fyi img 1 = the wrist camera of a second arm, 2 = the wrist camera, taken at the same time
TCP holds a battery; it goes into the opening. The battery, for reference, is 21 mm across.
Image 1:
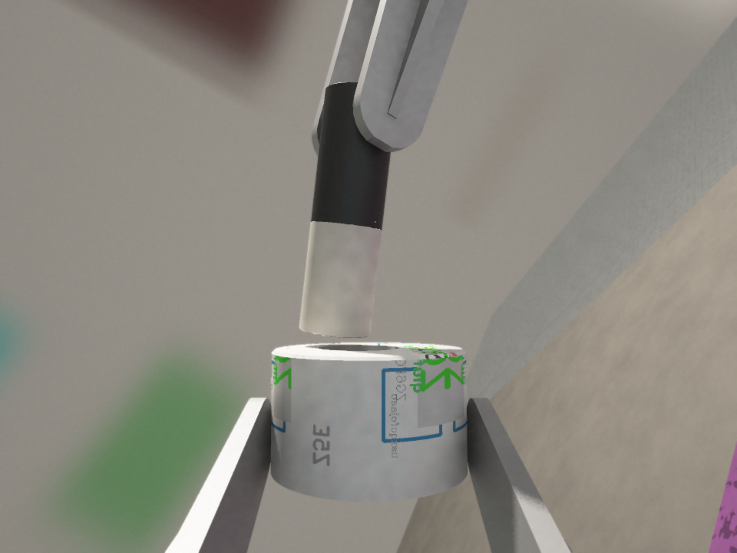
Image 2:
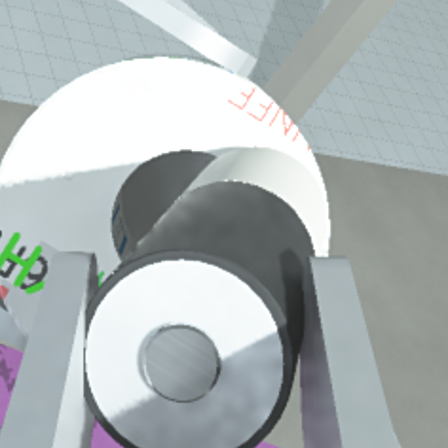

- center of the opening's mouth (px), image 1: [358, 347]
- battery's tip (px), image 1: [334, 332]
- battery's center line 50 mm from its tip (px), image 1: [353, 162]
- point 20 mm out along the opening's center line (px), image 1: [358, 276]
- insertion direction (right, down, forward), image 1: [0.00, 1.00, -0.07]
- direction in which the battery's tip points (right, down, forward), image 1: [-0.11, 0.99, 0.03]
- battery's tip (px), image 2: [257, 215]
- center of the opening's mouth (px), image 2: [185, 223]
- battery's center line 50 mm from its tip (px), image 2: [212, 304]
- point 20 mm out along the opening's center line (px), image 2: [183, 246]
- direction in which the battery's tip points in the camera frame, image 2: [0.14, 0.01, 0.99]
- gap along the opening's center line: 4 mm
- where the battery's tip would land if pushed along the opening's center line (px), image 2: [256, 211]
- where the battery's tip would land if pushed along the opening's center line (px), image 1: [334, 345]
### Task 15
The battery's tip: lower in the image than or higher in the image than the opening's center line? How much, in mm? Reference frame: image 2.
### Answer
higher, 2 mm
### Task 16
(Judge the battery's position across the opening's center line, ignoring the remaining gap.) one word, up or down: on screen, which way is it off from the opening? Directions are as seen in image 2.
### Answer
up
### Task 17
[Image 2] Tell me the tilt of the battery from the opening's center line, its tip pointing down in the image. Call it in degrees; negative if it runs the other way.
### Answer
-3
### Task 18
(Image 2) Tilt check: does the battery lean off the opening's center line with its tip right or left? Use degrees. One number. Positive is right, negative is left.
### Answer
8
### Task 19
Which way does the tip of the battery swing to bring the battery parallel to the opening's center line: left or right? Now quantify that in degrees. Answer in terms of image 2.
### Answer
left, 8°
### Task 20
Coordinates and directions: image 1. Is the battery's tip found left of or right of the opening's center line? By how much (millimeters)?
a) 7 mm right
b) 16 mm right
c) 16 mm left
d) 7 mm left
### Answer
d
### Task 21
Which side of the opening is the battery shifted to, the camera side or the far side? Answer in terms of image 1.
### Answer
The far side, 9 mm.
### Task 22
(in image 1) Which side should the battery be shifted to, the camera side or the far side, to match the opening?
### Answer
The camera side, 9 mm.
